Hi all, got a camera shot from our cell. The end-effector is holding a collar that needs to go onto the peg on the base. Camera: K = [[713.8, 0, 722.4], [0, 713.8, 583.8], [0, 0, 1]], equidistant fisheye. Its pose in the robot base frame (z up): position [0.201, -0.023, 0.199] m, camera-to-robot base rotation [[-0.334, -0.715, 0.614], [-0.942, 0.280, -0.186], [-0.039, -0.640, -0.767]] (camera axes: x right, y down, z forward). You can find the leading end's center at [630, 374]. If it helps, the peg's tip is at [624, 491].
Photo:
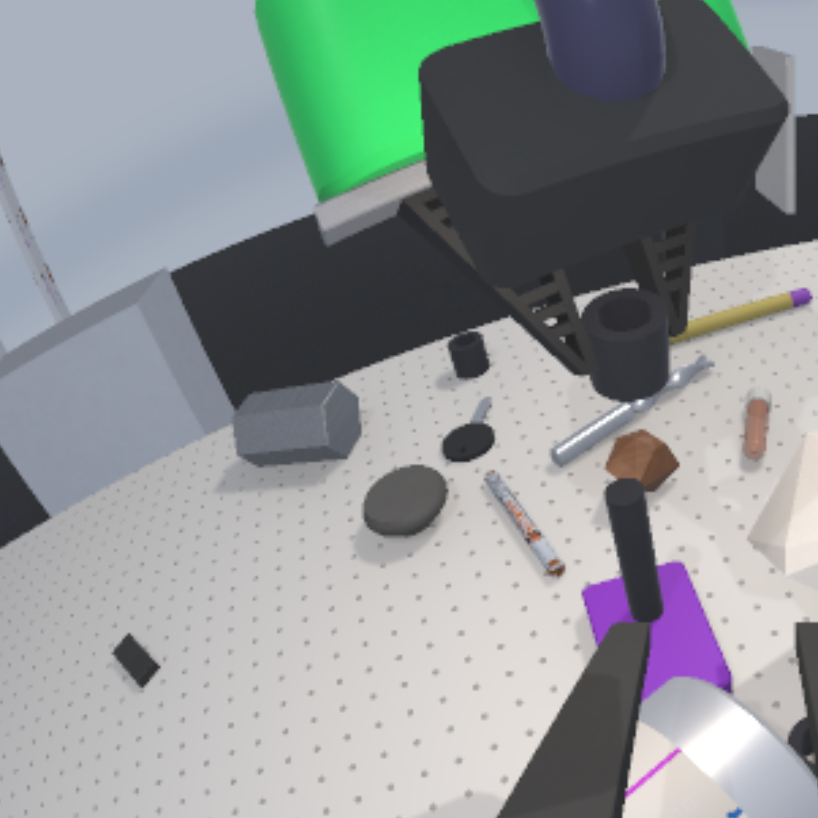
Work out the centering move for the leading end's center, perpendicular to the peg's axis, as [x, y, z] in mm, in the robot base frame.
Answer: [1.1, 6.4, 0.0]
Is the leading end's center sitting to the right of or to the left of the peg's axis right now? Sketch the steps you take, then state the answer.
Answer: Leading end at [630, 374], peg at [624, 491]
Gap along the axis ≈ 38.0 mm
Pushed straight on, it lands at [647, 487]
Its miss has a component of 23.2 px to the right
Scale that way ≈ 3.57 px/mm
Offset = 23.2 / 3.57 = 6.5 mm
Final answer: right
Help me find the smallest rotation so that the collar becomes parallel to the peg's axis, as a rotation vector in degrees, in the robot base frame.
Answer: [0, 11, 0]
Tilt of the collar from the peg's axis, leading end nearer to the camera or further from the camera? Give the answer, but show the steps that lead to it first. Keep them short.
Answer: If it were straight, the collar would be seen about 57° from end-on
It's seen about 47° from end-on
Its rear end leans 57 - 47 = 10° nearer to the camera, so its leading end points further from the camera
Final answer: further
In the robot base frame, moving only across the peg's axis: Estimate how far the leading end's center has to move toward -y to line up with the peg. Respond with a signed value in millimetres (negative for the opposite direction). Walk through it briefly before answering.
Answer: Move to the right ≈ -6.5 mm, along [-0.14, -0.99, 0.00]
Move further from the camera ≈ 0.2 mm, along [0.99, -0.14, 0.00]
y: -6.5 × -0.99 + 0.2 × -0.14 = 6.4 mm
Final answer: -6.4
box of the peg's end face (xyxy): [604, 477, 644, 505]
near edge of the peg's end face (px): [626, 504]
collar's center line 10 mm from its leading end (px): [627, 343]
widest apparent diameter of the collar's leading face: 81 px
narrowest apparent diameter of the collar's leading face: 54 px
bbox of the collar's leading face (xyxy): [590, 348, 670, 402]
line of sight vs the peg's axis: 48°
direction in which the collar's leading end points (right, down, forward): [-0.03, 0.50, 0.87]
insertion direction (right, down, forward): [0.04, 0.64, 0.77]
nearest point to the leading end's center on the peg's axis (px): [603, 378]
